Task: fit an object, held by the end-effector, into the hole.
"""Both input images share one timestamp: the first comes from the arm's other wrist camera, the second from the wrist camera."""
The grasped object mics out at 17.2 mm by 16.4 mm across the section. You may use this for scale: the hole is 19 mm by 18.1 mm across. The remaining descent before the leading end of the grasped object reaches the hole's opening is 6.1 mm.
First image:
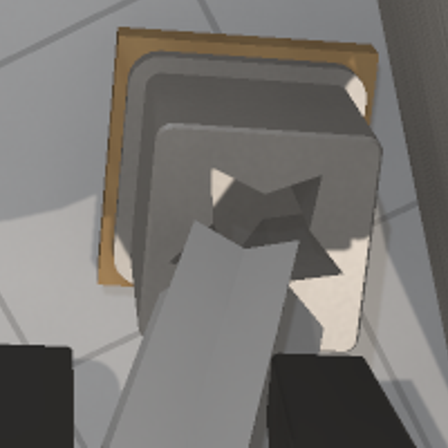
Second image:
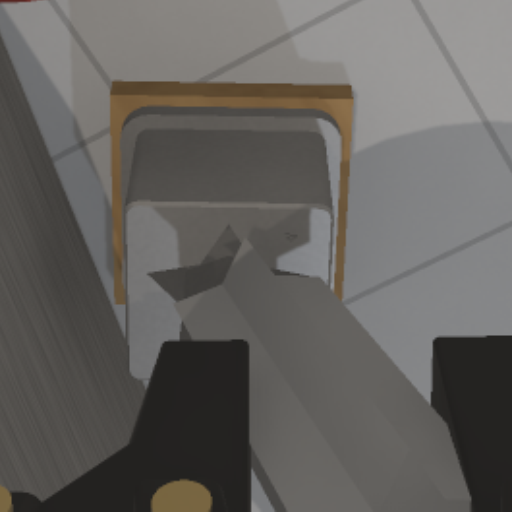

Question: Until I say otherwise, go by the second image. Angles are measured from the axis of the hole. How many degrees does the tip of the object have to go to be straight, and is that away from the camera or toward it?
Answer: 12°, toward the camera

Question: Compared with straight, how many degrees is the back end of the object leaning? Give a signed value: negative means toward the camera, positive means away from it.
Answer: -12°

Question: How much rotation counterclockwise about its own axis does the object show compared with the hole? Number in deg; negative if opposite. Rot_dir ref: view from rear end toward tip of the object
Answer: 2

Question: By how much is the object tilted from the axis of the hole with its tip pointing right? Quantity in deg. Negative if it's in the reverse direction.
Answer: -17

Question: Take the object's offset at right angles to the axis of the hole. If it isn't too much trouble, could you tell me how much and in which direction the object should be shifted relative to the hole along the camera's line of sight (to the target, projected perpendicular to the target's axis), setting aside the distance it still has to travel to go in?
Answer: 2.4 mm away from the camera

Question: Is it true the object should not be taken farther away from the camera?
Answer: No

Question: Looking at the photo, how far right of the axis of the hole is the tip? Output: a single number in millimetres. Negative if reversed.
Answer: 2.5
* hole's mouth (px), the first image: [259, 241]
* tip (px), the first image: [242, 288]
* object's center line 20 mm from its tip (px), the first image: [200, 427]
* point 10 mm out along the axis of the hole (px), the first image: [274, 286]
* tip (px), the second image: [248, 313]
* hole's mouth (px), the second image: [227, 296]
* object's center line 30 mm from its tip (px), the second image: [349, 461]
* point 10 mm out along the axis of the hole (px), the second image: [226, 354]
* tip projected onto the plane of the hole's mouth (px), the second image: [248, 279]
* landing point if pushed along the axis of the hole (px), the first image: [234, 261]

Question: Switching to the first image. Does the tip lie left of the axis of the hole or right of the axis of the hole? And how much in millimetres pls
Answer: left, 3.2 mm

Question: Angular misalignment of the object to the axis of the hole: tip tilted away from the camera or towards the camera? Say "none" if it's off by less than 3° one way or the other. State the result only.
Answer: towards
